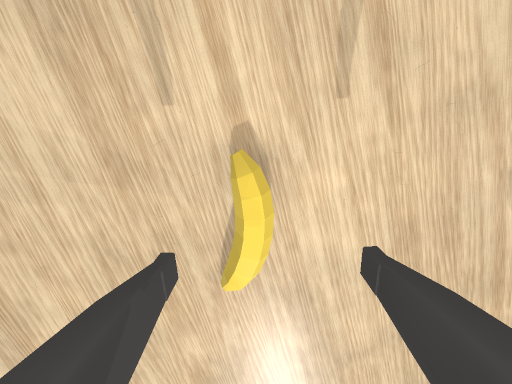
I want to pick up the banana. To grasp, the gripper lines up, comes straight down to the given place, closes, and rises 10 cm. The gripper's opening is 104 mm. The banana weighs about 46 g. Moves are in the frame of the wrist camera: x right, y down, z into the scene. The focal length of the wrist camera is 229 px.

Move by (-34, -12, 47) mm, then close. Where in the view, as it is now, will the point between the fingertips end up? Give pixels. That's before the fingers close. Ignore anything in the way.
(220, 229)

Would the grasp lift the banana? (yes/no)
yes

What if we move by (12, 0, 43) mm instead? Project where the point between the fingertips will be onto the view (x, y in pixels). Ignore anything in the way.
(281, 245)

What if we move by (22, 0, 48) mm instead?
(293, 243)

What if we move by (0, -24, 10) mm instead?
(267, 219)

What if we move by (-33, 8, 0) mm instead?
(210, 277)
